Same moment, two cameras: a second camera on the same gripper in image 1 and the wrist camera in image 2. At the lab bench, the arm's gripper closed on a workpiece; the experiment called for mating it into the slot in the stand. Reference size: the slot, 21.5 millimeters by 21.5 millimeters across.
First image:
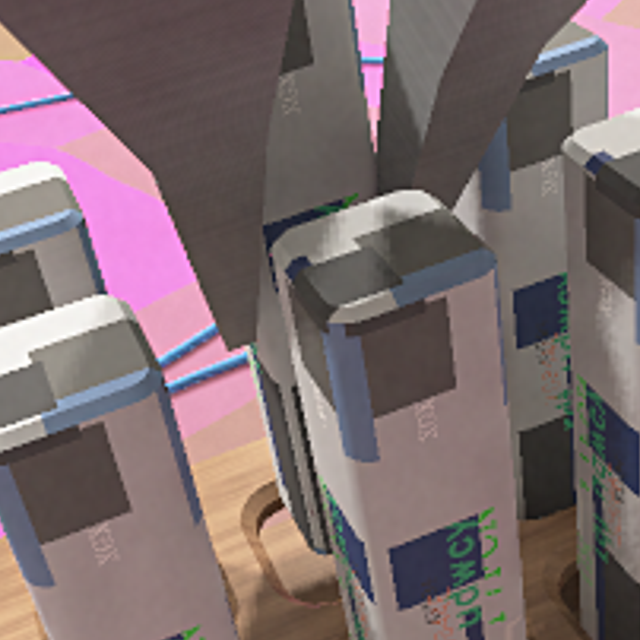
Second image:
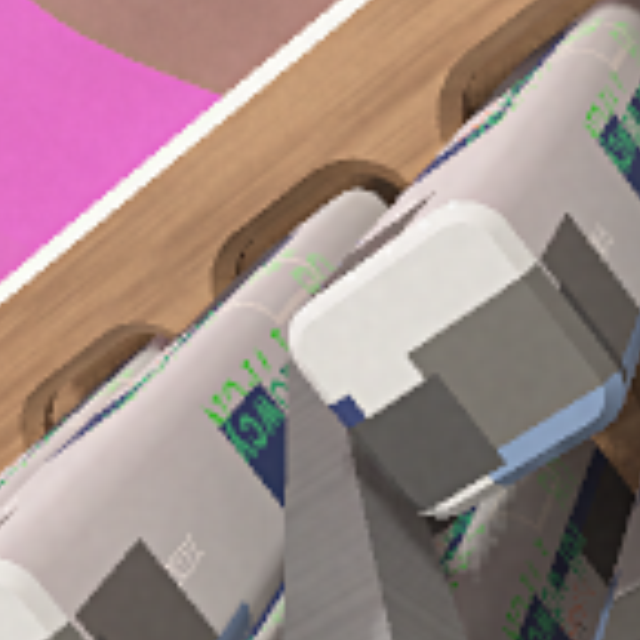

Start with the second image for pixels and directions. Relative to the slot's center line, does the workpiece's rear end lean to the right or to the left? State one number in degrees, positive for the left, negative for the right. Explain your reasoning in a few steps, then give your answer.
Leading end at (355, 288)
50 mm back along its center line: (170, 508)
If it were straight, that would be at (170, 507)
The difference has a component of 0.1 px to the right
At about 13.0 px/mm, that's 0.1 / 13.0 = 0.0 mm
Its rear end leans asin(0.0 / 50) = 0° that way
So: 0

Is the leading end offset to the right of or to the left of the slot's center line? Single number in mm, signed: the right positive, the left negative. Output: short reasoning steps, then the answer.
Leading end at (355, 288), slot at (350, 303)
Gap along the axis ≈ 1.4 mm
Pushed straight in, it lands at (358, 283)
Its miss has a component of 7.7 px to the right
Scale that way ≈ 9.82 px/mm
Offset = 7.7 / 9.82 = 0.8 mm
So: 0.8

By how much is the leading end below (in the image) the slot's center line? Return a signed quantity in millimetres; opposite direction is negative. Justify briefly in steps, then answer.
Leading end at (355, 288), slot at (350, 303)
Gap along the axis ≈ 1.4 mm
Pushed straight in, it lands at (358, 283)
Its miss has a component of 20.7 px toward the top of the picture
Scale that way ≈ 9.52 px/mm
Offset = 20.7 / 9.52 = 2.2 mm
So: -2.2

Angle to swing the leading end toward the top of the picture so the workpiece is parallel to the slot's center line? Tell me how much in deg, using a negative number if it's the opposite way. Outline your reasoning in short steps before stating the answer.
Leading end at (355, 288)
50 mm back along its center line: (170, 508)
If it were straight, that would be at (170, 507)
The difference has a component of 0.7 px toward the bottom of the picture
At about 12.25 px/mm, that's 0.7 / 12.25 = 0.1 mm
Its rear end leans asin(0.1 / 50) = 0° that way
So: 0
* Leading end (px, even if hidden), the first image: (351, 504)
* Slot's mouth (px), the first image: (342, 522)
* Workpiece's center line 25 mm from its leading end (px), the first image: (324, 360)
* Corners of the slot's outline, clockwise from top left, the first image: (242, 501), (381, 448), (450, 545), (297, 607)
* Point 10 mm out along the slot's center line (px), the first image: (331, 468)
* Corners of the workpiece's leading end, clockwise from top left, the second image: (256, 270), (365, 188), (457, 306), (345, 382)
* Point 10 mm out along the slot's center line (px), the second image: (321, 338)
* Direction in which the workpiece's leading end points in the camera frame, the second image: [0.34, -0.39, 0.86]
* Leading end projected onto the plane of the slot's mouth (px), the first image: (352, 511)
